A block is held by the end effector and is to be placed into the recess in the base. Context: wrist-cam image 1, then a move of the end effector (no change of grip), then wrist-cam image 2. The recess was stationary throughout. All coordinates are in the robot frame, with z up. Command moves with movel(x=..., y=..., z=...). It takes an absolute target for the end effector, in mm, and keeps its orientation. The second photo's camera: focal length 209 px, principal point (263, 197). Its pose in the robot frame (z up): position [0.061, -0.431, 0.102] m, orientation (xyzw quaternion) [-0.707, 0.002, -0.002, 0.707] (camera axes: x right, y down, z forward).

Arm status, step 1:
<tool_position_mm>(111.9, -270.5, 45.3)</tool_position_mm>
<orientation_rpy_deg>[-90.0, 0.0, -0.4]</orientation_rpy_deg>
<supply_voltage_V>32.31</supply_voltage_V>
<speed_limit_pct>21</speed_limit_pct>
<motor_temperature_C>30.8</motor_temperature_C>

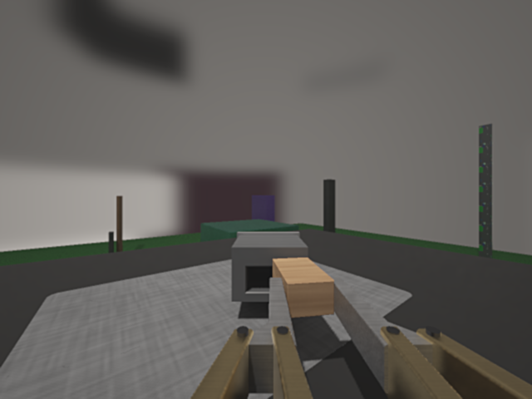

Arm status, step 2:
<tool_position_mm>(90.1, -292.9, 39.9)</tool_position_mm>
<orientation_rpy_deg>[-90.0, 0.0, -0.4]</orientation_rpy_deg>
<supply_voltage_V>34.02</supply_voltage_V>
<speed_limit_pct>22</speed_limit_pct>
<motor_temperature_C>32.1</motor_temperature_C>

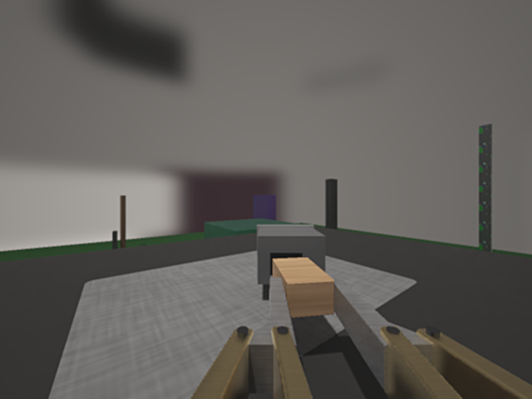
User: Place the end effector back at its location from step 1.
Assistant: movel(x=111.9, y=-270.5, z=45.3)
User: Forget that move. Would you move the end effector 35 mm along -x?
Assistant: movel(x=55.1, y=-292.9, z=39.9)
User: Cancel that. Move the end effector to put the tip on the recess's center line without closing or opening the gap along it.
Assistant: movel(x=90.1, y=-292.9, z=36.5)
